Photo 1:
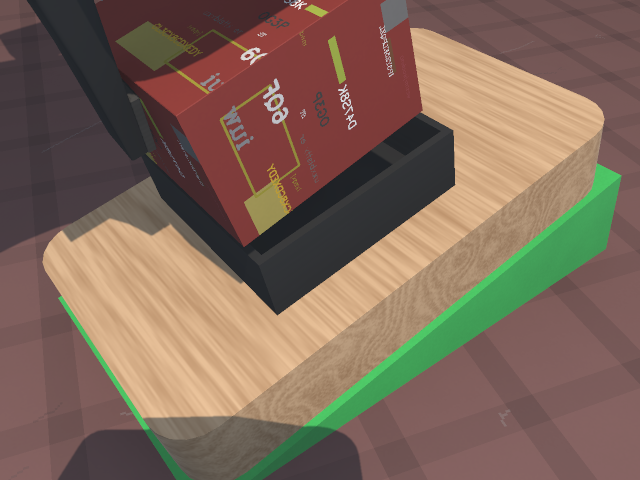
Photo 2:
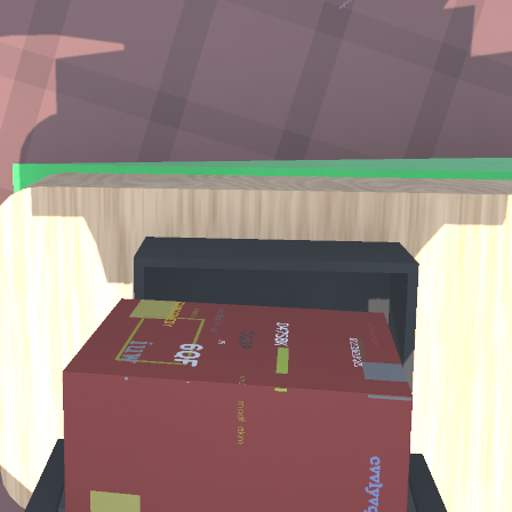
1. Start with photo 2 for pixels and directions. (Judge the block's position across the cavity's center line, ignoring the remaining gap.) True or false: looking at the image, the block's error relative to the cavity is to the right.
False
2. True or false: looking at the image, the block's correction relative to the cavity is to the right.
True
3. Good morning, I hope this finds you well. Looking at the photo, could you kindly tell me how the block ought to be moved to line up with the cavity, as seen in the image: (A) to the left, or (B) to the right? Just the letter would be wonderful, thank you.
B
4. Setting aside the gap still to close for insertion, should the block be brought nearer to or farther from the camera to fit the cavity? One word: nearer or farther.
nearer
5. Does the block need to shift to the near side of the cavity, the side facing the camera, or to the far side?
near
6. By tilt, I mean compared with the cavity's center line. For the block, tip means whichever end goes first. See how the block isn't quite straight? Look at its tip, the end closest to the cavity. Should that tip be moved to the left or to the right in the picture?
Left
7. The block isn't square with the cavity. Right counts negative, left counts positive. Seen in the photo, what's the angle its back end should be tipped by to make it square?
-5°
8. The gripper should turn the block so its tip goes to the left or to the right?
So the tip goes to the left.
